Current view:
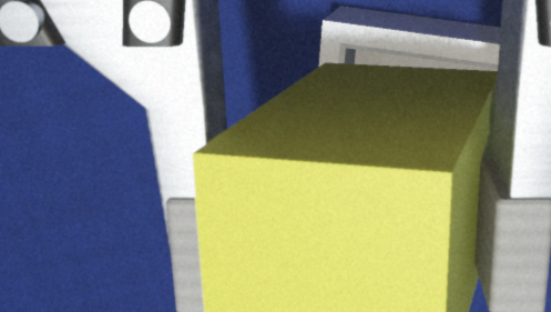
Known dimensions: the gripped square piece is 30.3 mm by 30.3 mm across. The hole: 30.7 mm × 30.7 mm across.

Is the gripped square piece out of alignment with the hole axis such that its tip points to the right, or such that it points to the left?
right

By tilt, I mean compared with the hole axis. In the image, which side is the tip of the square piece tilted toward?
Right

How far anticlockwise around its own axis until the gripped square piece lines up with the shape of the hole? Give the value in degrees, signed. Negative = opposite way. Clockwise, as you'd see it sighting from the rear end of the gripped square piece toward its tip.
-6

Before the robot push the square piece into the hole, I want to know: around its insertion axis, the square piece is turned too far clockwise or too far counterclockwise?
Too far counterclockwise

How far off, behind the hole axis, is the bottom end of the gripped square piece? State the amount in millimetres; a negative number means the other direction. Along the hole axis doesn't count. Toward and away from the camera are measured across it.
-1.6
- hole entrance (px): [415, 139]
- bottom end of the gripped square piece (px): [408, 152]
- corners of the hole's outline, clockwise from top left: [344, 48], [508, 71], [481, 224], [330, 201]
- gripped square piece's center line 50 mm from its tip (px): [332, 265]
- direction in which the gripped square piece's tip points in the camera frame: [0.24, -0.38, 0.89]
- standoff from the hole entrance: 13.8 mm
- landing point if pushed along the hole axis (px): [415, 131]
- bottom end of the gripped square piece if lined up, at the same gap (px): [408, 161]
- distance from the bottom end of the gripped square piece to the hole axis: 1.6 mm
